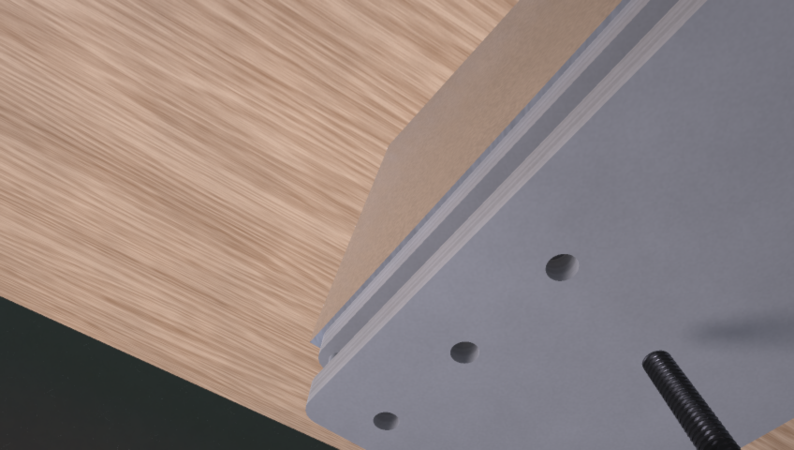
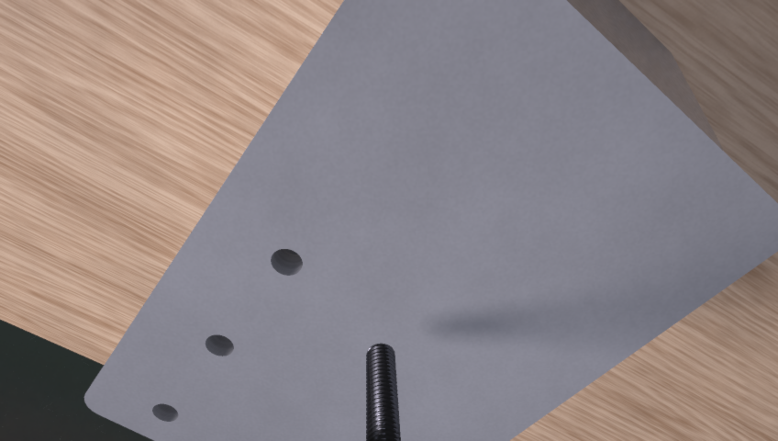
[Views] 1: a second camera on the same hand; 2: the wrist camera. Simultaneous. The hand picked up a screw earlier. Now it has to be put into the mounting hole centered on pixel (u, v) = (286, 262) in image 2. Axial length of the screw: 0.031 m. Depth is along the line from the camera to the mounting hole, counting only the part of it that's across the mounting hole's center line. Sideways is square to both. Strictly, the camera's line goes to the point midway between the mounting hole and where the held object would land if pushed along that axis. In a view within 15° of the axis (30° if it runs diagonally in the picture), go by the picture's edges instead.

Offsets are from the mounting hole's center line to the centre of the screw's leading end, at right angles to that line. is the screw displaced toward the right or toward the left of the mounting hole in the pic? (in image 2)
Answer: toward the right

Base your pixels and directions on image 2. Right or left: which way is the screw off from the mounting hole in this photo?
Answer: It's off to the right.

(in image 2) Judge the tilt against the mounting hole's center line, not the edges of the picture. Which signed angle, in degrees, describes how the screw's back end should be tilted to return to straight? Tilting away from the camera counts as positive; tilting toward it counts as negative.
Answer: +2°

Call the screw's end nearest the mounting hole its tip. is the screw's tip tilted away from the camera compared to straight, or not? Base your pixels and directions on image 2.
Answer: yes

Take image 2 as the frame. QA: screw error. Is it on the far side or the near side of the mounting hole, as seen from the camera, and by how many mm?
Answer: Far side, 12.0 mm

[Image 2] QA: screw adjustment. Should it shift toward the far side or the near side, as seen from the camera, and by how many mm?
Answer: Near side, 12.0 mm

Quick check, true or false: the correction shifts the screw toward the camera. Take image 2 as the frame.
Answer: True

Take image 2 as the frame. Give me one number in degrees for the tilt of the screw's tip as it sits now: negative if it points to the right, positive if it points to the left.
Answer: +4°
